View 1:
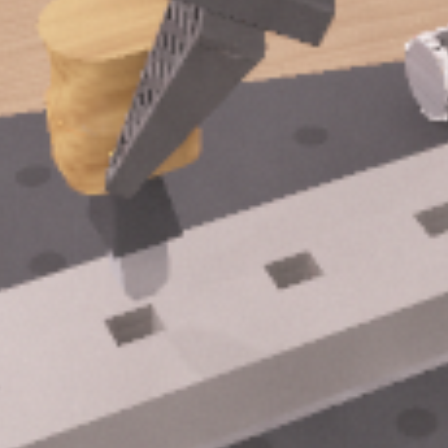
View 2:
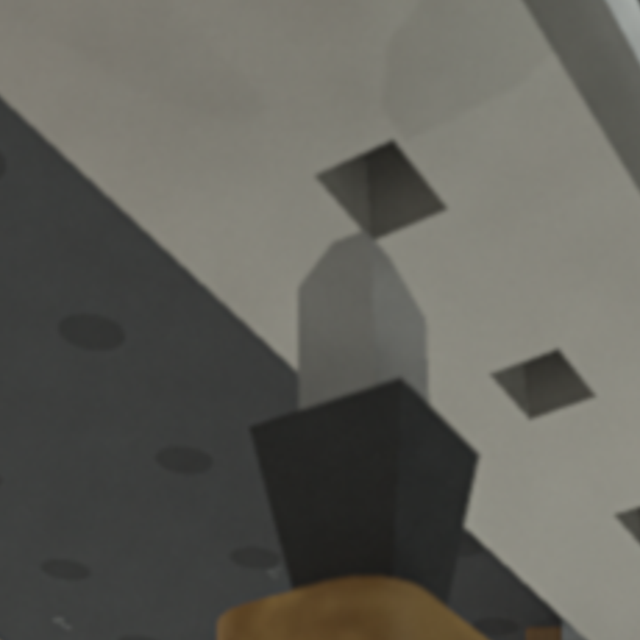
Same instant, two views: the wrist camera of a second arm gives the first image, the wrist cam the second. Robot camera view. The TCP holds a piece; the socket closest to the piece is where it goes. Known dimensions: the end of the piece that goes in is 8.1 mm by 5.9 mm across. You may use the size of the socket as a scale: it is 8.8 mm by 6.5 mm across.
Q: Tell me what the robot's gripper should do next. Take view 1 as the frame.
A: Swing the piece's tail end 2° right and 2° to the near side, pivoting on its leading end. Shift the piece 2 mm left and 2 mm to the near side. Then slide it straight in.
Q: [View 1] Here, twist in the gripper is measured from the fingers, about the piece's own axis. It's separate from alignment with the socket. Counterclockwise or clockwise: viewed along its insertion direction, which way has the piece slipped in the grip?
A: It has slipped counterclockwise in the grip.
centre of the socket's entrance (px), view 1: x=134, y=324
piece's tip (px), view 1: x=142, y=293
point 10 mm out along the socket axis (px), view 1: x=132, y=284
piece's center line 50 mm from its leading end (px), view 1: x=116, y=51
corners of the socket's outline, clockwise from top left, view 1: x=103, y=320, x=151, y=303, x=166, y=329, x=118, y=346
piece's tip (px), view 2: x=361, y=249
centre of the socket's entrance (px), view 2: x=382, y=192
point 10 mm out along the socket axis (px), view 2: x=390, y=306
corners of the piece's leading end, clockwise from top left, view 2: x=332, y=242, x=365, y=229, x=389, y=256, x=357, y=268
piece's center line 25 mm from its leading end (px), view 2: x=370, y=569
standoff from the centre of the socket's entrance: 6 mm
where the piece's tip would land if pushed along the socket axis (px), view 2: x=356, y=182
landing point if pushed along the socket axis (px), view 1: x=143, y=317
